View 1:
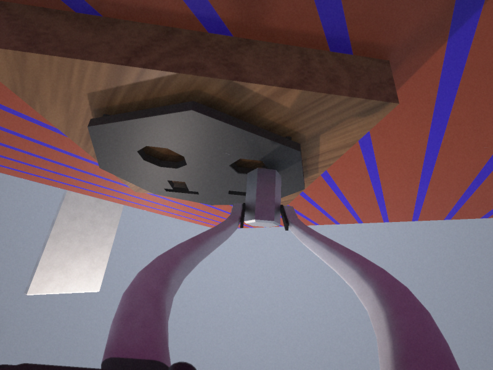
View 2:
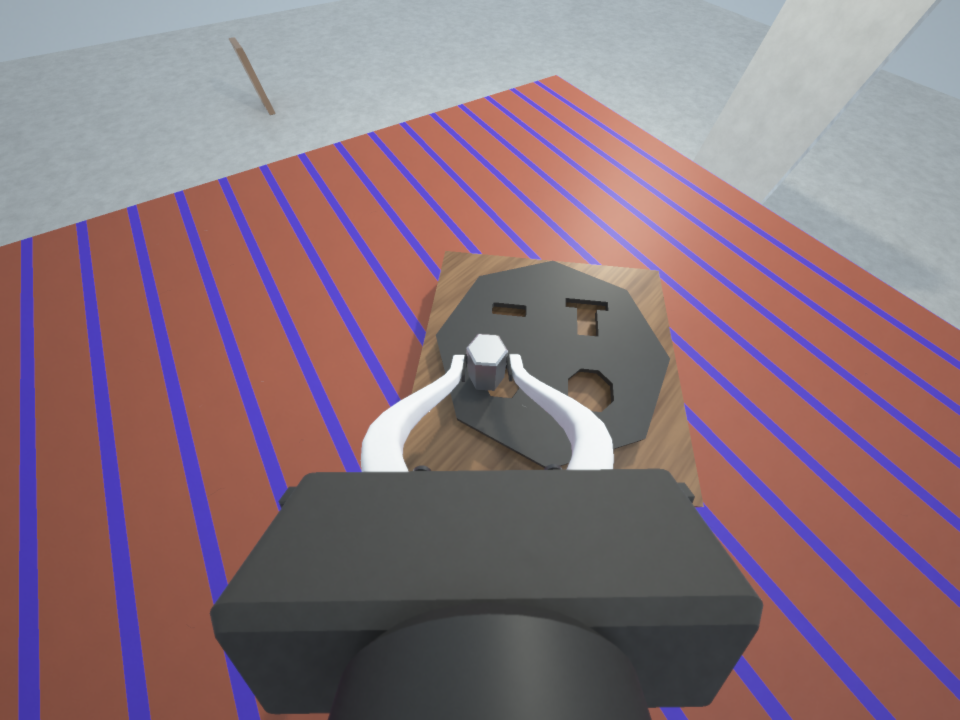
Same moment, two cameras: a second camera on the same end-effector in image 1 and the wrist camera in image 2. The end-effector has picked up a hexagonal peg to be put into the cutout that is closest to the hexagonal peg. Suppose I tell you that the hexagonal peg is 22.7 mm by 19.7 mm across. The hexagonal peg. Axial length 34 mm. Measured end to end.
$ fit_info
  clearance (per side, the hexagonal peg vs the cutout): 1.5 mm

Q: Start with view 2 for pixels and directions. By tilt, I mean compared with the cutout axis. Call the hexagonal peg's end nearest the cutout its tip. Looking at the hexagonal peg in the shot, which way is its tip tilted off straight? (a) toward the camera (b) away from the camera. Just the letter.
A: a
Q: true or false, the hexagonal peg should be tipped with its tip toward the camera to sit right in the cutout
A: false
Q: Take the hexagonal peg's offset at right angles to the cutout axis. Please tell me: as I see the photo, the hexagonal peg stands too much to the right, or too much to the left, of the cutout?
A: Too much to the left
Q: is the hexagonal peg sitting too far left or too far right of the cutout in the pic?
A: too far left
